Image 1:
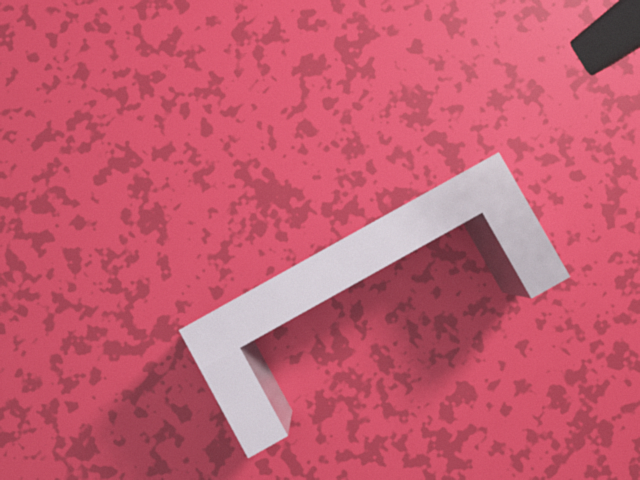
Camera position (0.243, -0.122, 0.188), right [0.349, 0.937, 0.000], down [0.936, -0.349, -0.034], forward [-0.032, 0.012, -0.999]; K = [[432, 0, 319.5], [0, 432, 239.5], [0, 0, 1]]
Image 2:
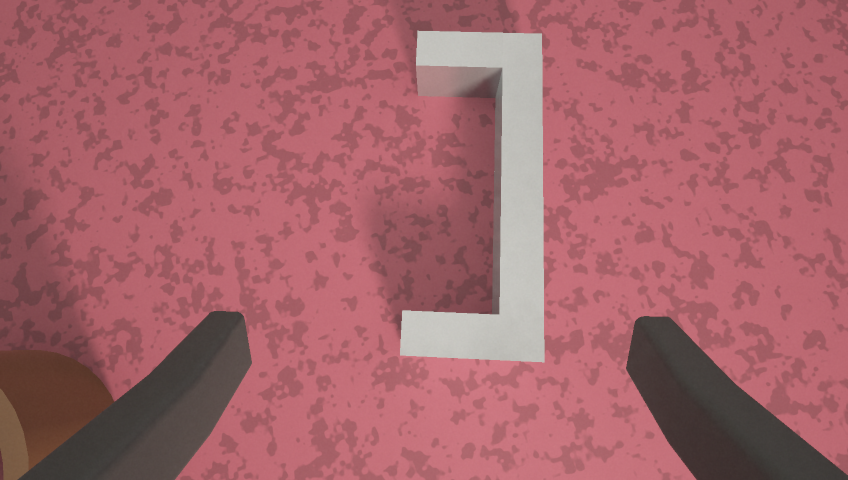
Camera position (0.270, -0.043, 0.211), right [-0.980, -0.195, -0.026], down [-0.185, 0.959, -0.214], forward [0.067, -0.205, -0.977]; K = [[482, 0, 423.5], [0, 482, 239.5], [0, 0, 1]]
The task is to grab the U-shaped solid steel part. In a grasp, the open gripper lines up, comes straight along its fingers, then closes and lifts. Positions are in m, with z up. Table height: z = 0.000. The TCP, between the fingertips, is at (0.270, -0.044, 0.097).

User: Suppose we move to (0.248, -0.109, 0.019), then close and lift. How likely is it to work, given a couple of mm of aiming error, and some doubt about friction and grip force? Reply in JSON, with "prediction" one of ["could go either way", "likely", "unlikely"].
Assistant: {"prediction": "likely"}
